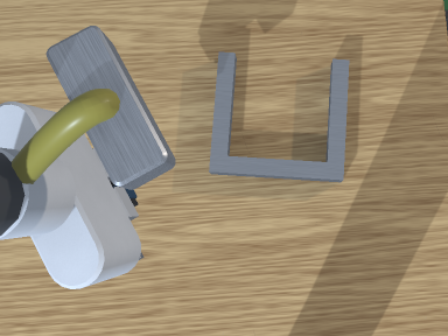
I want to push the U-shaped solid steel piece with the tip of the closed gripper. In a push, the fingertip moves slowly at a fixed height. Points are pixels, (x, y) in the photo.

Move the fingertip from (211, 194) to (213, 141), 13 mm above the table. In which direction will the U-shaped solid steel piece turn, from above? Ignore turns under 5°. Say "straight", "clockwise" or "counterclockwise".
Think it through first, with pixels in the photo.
In the photo, it goes mostly up.
The center of mass is at (279, 132).
The push's line passes left of the center of mass.
Pushing up, left of the center of mass, turns it clockwise.
Answer: clockwise
